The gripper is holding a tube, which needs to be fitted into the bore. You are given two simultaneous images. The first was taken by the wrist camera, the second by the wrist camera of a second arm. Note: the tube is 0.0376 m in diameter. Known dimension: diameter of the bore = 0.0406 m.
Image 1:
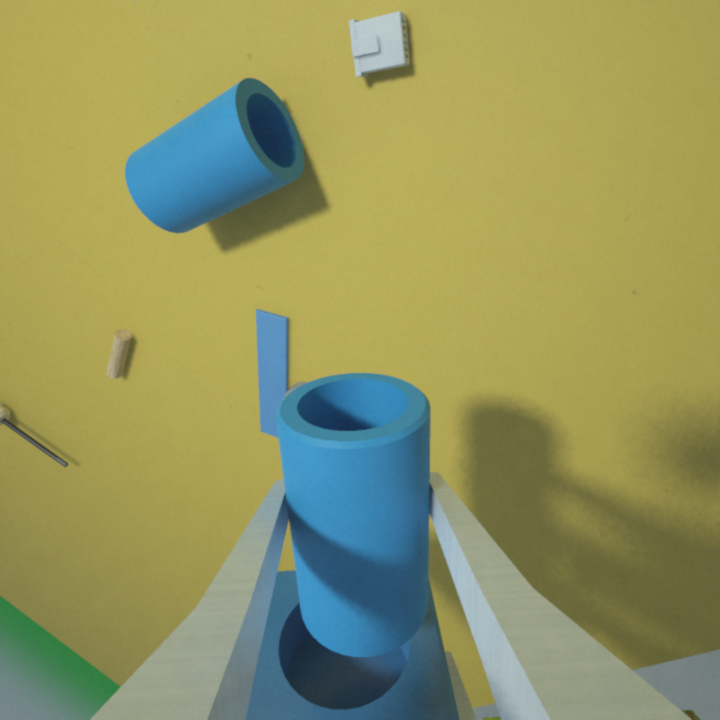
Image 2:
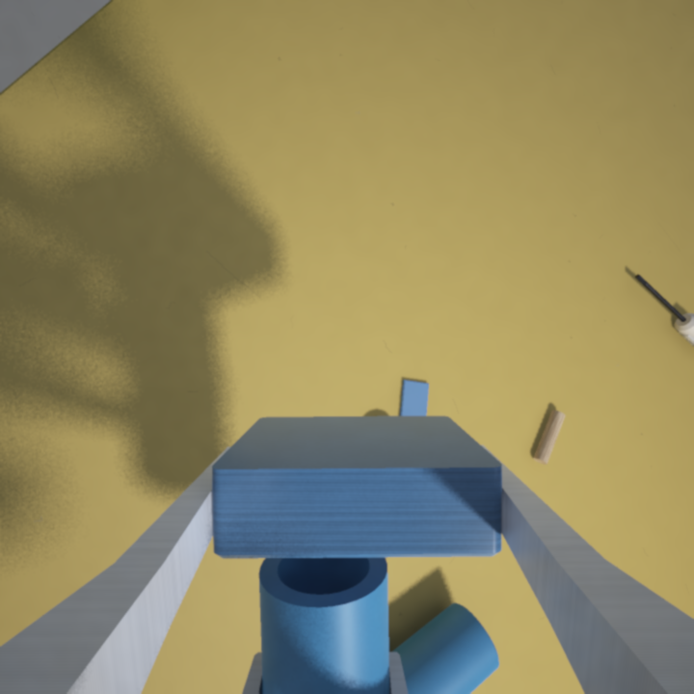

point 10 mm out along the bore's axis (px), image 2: [346, 540]
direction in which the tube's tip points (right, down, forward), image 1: [0.04, 0.93, 0.37]
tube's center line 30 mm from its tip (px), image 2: [326, 662]
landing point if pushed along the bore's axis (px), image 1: [365, 635]
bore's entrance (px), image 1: [344, 637]
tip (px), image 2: [323, 565]
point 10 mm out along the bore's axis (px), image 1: [342, 615]
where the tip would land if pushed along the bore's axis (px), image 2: [323, 506]

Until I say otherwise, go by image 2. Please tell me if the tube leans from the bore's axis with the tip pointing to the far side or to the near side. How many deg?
near side, 1 degree
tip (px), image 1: [364, 595]
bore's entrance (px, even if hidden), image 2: [345, 507]
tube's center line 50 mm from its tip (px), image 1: [355, 451]

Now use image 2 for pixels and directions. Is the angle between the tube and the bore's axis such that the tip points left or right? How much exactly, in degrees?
left, 1 degree

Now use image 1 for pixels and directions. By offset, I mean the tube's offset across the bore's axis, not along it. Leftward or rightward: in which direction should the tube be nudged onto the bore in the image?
Leftward

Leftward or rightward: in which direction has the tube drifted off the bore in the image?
Rightward
